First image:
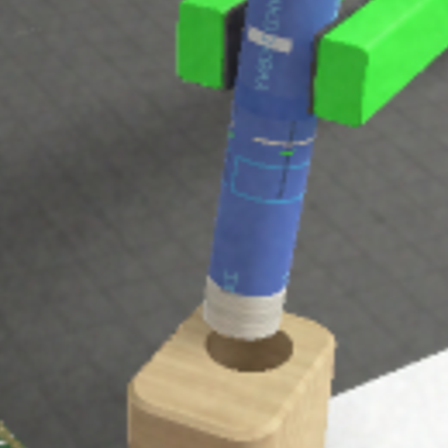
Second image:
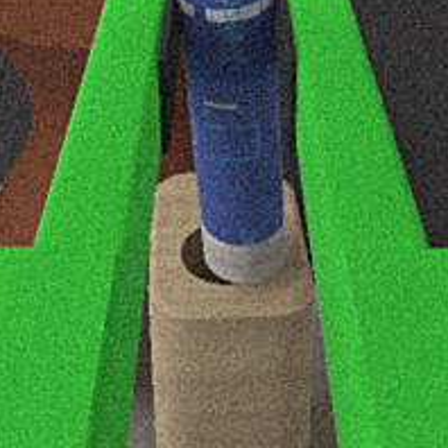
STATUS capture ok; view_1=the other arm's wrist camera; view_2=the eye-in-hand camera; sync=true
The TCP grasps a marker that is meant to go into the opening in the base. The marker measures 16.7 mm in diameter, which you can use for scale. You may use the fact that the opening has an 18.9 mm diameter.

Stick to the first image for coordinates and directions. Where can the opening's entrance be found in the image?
(249, 345)
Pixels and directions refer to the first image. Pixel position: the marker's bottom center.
(240, 322)
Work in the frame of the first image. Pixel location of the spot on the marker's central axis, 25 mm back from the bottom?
(258, 216)
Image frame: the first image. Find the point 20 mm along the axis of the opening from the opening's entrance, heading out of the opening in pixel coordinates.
(253, 265)
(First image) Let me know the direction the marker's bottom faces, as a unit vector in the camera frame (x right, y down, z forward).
[-0.16, 0.81, 0.56]
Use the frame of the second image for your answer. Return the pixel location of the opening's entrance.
(225, 251)
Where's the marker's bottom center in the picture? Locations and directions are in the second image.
(245, 252)
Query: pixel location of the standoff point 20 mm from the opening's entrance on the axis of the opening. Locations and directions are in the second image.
(224, 170)
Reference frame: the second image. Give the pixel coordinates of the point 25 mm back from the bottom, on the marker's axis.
(238, 158)
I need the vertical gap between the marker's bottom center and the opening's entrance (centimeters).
0.26 cm
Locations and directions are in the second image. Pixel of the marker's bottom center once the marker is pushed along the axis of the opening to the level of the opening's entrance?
(245, 263)
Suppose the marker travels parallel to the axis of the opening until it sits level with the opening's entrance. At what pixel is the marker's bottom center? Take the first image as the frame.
(239, 332)
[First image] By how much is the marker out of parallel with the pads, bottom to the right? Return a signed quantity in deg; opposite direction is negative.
-3.1
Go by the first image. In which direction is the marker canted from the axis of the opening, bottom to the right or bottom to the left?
Left
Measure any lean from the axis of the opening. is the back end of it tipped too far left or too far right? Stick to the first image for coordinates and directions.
right
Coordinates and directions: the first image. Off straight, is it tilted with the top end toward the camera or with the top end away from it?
Top away
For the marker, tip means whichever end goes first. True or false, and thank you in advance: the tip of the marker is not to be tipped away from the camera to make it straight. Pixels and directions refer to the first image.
False
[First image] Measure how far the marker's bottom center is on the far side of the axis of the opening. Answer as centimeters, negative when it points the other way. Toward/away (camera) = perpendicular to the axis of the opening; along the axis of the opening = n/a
0.49
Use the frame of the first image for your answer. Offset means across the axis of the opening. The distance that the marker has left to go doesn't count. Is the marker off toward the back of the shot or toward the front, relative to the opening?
Toward the back
